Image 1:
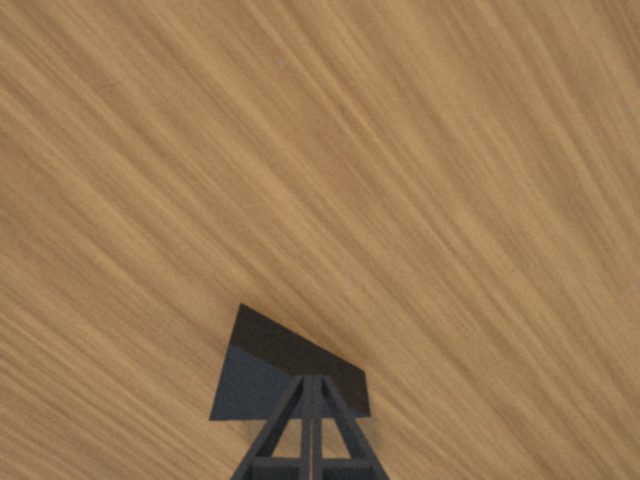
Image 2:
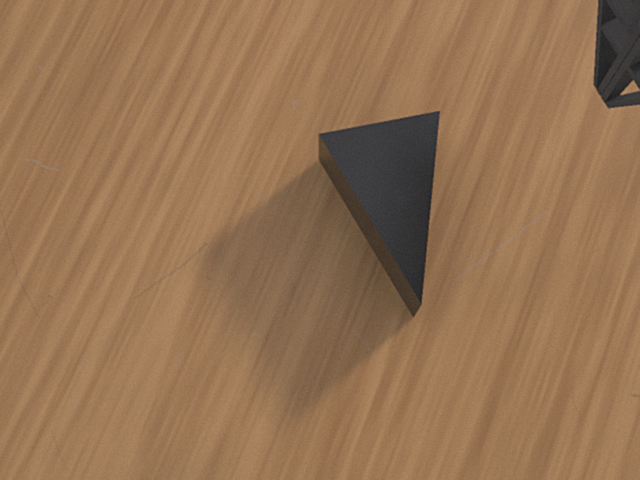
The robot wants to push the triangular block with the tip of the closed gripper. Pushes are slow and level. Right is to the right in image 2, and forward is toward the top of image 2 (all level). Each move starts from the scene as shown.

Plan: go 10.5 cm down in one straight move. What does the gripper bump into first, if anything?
The table

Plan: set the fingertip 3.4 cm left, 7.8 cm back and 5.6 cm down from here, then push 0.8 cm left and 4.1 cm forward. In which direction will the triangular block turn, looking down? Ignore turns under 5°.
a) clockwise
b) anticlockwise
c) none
c

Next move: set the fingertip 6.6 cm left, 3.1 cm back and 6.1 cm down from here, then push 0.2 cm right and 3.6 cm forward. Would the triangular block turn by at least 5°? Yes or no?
Yes

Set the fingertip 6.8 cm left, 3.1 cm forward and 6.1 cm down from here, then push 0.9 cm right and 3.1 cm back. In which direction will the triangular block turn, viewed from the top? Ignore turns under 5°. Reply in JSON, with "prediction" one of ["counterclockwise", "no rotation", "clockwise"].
{"prediction": "counterclockwise"}

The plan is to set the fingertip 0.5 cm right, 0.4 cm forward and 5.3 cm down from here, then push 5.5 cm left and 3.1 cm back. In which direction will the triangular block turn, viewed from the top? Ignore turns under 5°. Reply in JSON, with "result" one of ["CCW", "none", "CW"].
{"result": "CW"}

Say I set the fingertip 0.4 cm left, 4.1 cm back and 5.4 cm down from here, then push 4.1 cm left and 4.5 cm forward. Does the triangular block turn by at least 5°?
Yes

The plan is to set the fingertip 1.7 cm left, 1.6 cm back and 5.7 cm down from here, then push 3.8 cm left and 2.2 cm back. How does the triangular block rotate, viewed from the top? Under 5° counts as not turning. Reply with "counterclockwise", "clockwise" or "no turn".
clockwise

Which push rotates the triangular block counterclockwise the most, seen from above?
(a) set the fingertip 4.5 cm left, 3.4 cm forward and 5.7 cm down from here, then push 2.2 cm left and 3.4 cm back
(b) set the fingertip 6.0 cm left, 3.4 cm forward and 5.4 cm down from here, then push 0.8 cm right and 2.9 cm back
(a)
